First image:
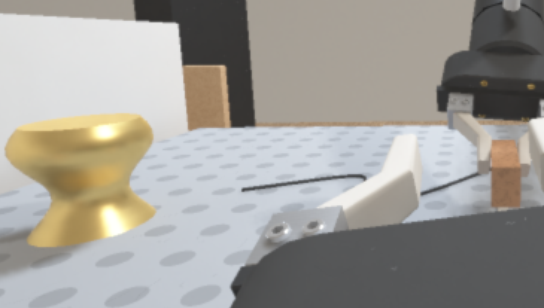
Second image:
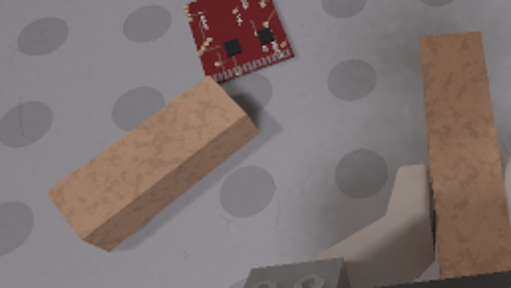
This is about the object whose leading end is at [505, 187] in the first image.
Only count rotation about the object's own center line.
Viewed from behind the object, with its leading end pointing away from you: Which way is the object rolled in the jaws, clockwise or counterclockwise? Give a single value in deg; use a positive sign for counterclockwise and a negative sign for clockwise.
-4

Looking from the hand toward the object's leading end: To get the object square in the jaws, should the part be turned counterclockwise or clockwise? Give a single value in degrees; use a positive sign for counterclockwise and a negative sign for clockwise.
4

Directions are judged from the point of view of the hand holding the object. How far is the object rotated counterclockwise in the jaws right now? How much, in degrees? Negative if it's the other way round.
-4
